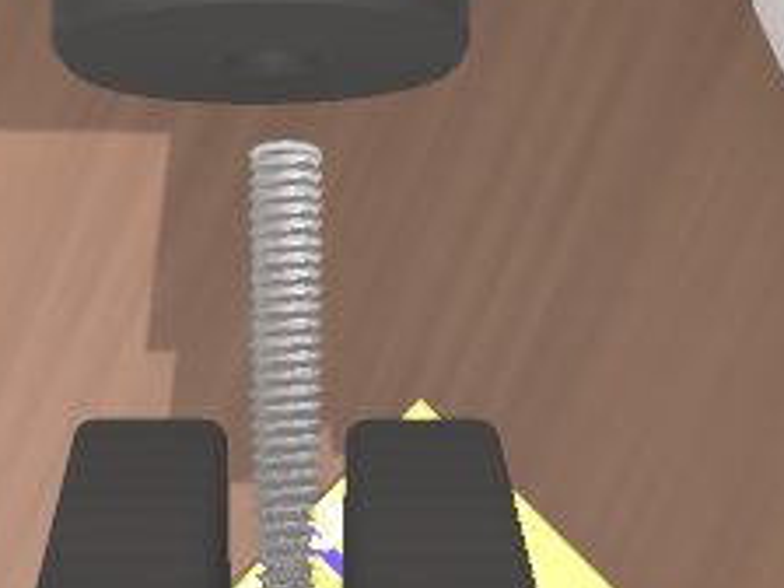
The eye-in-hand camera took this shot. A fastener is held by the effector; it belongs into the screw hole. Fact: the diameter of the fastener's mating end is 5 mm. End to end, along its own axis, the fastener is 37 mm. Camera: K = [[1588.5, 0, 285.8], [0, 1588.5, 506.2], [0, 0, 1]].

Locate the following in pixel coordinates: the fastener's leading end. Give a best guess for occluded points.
[286, 150]
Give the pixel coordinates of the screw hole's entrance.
[271, 62]
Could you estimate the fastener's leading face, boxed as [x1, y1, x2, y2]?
[250, 139, 321, 160]
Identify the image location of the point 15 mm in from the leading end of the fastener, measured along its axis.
[286, 372]
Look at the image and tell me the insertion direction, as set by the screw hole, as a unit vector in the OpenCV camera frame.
[-0.01, -1.00, -0.07]
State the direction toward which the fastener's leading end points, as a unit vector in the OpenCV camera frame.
[0.00, -1.00, 0.07]
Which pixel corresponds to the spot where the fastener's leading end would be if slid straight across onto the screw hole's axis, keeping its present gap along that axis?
[272, 144]
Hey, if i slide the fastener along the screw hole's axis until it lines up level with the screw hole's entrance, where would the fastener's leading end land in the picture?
[285, 71]
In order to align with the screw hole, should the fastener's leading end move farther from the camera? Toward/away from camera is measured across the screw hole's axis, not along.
no
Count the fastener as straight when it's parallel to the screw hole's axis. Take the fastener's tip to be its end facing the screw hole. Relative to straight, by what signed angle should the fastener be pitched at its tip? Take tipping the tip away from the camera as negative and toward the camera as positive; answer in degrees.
+8°
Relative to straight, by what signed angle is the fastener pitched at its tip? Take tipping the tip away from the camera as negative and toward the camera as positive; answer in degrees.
-8°
